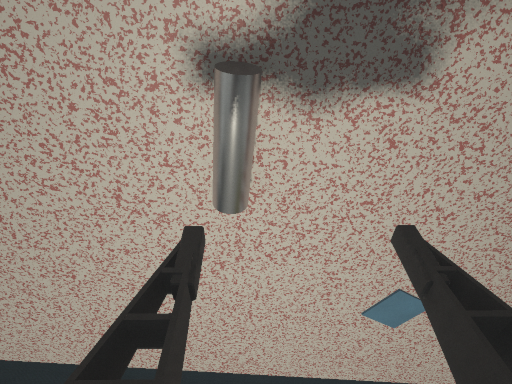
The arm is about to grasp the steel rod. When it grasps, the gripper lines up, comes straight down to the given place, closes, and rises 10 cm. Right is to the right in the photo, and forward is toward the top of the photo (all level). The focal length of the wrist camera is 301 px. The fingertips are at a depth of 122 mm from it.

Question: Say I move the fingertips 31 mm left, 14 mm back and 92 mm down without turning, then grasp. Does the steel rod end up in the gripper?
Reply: No

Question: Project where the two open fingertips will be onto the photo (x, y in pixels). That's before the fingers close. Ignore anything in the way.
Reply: [176, 150] and [289, 150]

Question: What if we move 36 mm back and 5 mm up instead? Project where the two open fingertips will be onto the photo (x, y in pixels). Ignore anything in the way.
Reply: [211, 297] and [375, 296]

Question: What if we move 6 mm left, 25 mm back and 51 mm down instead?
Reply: [208, 202] and [338, 201]

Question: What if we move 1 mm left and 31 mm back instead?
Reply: [210, 281] and [372, 280]

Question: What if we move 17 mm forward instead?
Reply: [200, 200] and [405, 199]

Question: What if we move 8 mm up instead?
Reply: [202, 249] and [400, 247]

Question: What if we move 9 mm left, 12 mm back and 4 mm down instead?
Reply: [188, 248] and [361, 247]

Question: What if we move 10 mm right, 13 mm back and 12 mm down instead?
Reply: [233, 234] and [397, 233]
